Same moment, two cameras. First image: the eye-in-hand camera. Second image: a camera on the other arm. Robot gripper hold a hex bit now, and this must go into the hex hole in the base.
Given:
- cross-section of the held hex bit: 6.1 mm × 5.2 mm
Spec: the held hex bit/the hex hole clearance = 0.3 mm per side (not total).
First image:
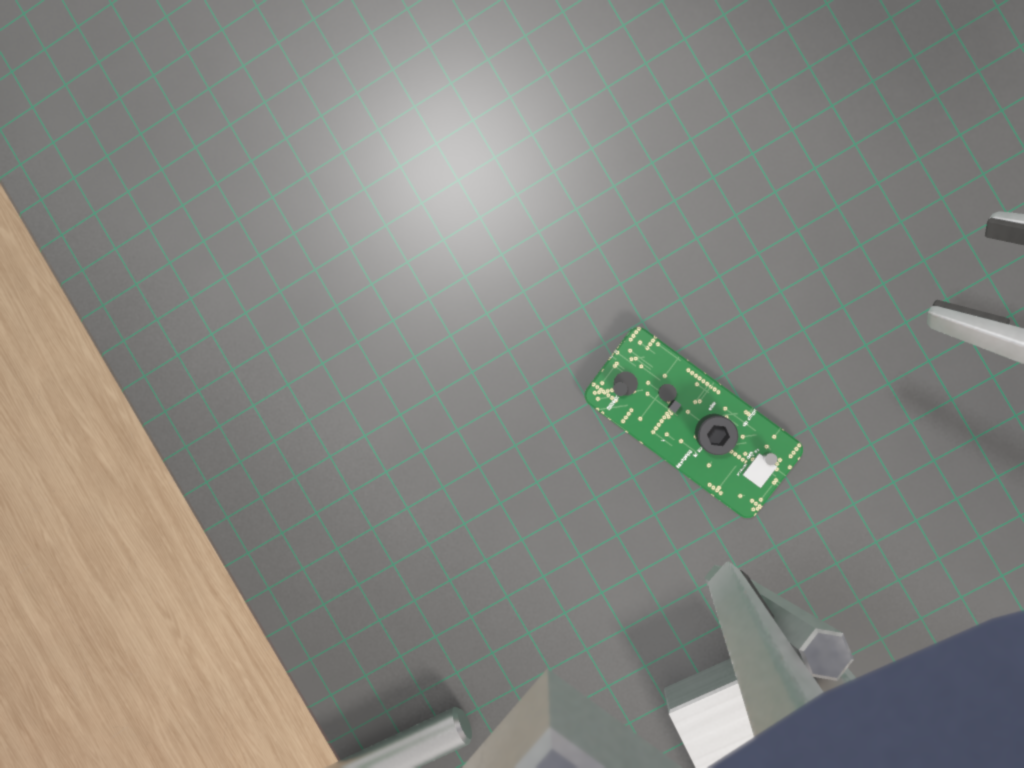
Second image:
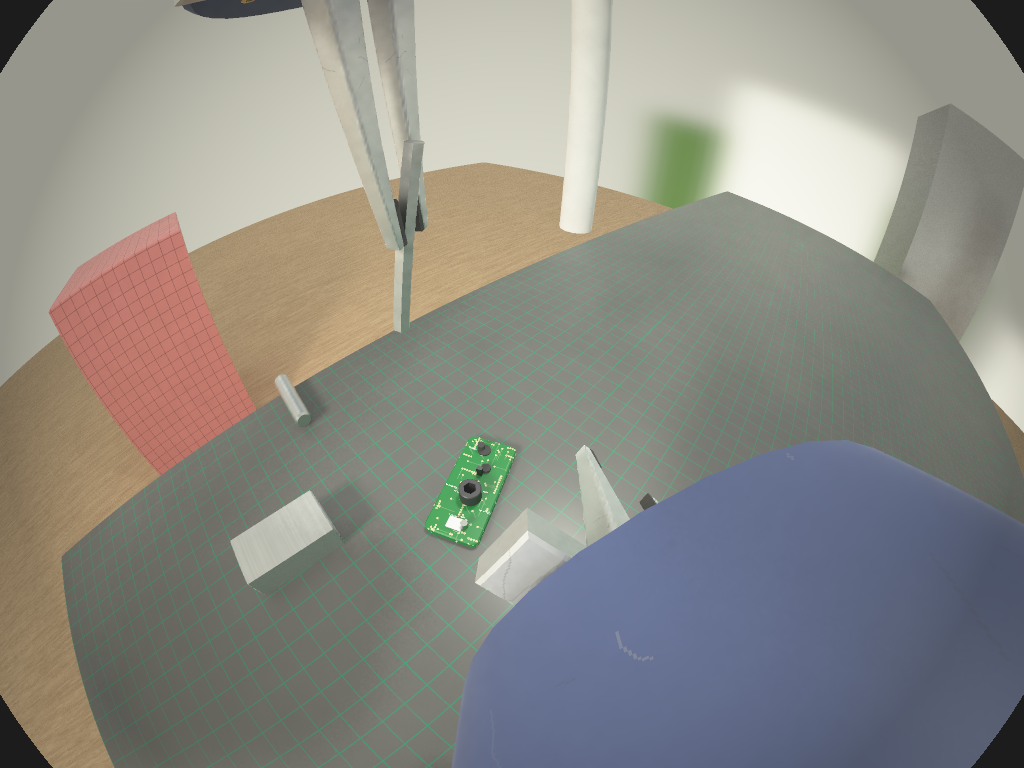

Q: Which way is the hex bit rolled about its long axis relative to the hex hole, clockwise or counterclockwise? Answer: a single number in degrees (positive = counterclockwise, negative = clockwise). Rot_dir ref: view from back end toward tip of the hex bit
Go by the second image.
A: -2

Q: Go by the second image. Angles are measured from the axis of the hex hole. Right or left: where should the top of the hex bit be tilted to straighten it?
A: left

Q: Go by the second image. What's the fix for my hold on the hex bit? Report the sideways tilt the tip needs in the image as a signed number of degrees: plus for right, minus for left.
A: 9°

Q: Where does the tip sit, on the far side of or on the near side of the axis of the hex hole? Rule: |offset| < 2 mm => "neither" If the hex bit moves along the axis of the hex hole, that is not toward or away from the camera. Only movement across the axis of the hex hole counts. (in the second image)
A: far side

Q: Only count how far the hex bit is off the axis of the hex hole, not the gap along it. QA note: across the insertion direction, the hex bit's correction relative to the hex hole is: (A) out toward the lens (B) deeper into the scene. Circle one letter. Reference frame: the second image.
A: A

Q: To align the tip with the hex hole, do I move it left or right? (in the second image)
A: right
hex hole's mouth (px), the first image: x=718, y=435
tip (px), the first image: x=720, y=580
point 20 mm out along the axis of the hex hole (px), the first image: x=730, y=444
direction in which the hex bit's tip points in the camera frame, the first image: [0.06, 0.10, 0.99]
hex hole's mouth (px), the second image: x=469, y=488
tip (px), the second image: x=401, y=328
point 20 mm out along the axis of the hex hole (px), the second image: x=467, y=464
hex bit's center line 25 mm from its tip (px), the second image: x=403, y=260
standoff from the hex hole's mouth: 87.1 mm
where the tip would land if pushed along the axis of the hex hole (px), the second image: x=430, y=474
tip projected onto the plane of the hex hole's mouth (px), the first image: x=672, y=494
